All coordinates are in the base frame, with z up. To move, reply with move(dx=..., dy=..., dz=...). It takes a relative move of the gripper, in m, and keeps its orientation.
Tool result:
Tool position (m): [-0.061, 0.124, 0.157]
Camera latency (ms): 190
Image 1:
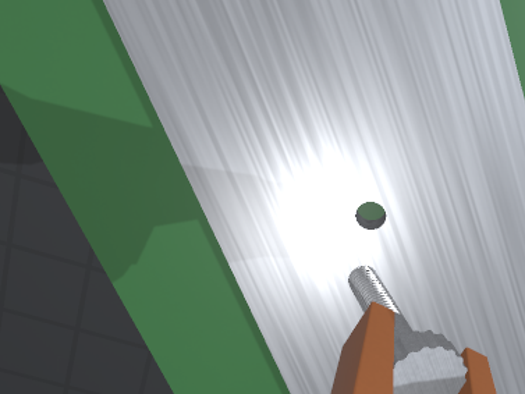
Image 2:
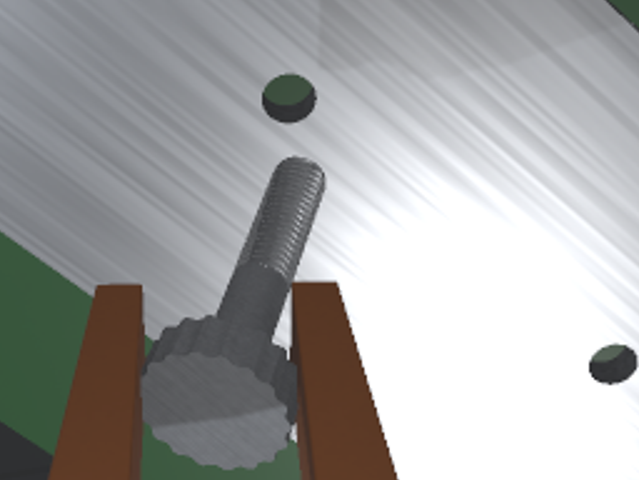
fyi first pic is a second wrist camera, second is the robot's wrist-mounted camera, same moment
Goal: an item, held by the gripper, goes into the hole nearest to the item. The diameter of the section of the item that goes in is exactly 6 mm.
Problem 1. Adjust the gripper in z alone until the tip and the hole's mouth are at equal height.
move(dx=0.000, dy=0.000, dz=-0.025)

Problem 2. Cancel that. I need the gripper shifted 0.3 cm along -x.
move(dx=-0.003, dy=0.000, dz=0.000)
